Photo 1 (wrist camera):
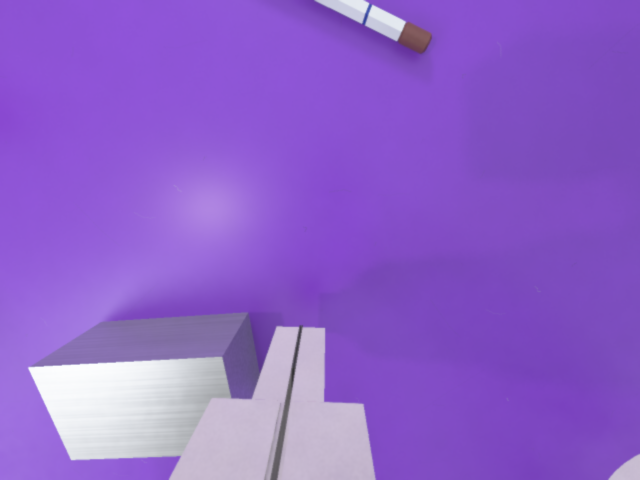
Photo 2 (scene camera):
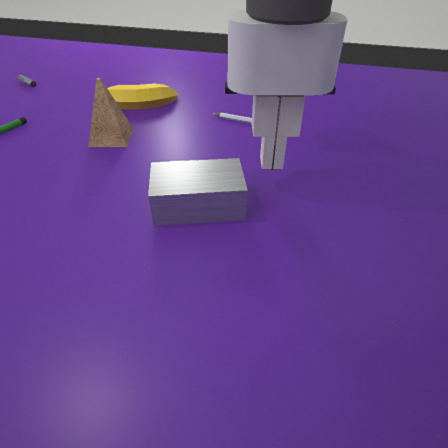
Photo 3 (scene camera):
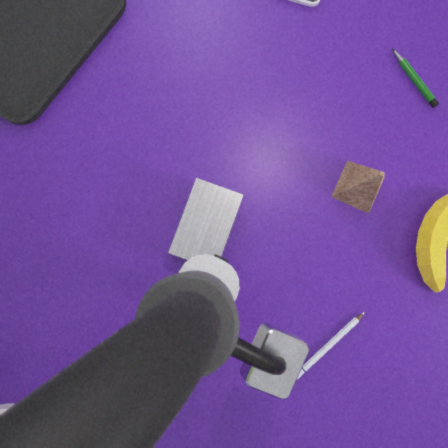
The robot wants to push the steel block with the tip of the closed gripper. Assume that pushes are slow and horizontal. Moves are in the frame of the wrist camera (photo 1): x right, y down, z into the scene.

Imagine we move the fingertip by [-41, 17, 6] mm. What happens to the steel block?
It slides along with almost no turn.

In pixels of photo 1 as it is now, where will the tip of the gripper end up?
[215, 377]
